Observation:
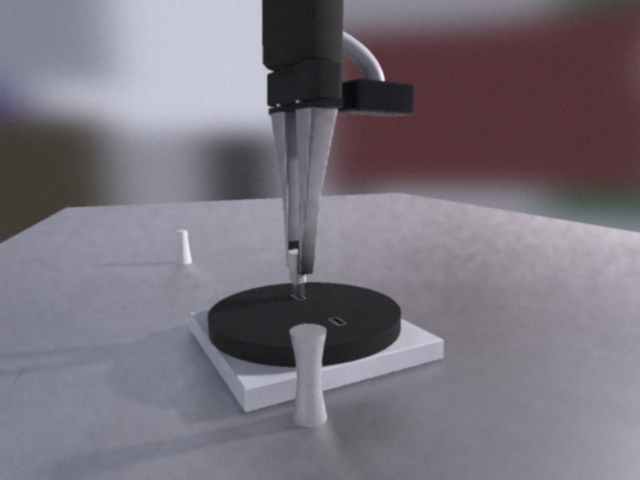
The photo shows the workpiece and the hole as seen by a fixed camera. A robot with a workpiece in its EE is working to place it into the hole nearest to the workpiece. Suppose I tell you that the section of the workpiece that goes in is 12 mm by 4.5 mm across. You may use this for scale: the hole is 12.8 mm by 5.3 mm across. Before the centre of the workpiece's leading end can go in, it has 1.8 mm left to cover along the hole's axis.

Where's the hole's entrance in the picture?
(298, 296)
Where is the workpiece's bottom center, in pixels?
(298, 294)
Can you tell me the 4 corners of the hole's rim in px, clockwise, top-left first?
(292, 295), (298, 294), (304, 298), (299, 299)
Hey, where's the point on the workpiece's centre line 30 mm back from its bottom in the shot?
(296, 260)
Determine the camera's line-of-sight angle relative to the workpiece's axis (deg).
66°
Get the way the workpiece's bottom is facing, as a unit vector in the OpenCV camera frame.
[0.06, 0.95, 0.31]
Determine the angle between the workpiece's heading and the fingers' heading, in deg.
9°
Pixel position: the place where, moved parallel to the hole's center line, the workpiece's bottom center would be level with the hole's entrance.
(299, 297)
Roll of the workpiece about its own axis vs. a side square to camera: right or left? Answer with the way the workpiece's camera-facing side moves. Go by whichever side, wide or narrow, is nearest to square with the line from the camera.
Right
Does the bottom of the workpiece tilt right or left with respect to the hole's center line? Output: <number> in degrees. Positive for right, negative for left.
3
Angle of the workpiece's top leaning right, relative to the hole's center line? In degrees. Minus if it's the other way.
-3
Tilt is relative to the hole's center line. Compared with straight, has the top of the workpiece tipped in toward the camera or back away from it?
It has tipped 7 degrees in toward the camera.
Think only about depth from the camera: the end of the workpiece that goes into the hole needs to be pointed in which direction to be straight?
Toward the camera
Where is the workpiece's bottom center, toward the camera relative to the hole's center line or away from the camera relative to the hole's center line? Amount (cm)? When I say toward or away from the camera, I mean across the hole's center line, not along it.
Hard to tell from this view: somewhere between 0.80 cm toward and 0.40 cm away. A closer look or another angle would help.
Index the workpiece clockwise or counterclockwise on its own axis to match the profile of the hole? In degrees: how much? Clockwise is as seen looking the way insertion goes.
Can't tell exactly from this view: probably between 13° clockwise and 19° counterclockwise. A closer look or another angle would help.
